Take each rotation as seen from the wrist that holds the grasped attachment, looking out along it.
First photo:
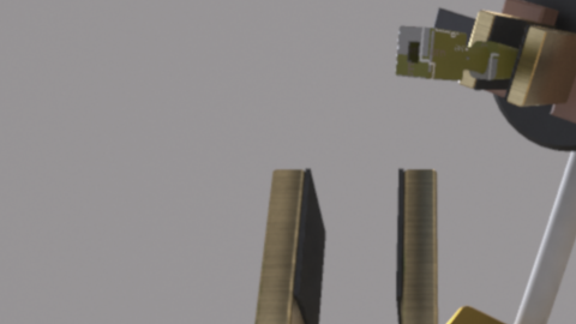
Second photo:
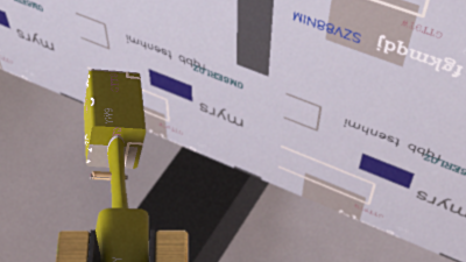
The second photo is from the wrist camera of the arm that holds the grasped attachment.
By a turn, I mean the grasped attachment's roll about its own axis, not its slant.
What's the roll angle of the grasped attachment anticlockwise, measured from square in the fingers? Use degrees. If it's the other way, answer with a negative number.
-13
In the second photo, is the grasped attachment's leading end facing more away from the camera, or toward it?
away
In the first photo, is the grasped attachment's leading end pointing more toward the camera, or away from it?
toward
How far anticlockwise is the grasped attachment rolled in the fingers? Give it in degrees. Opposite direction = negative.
-13
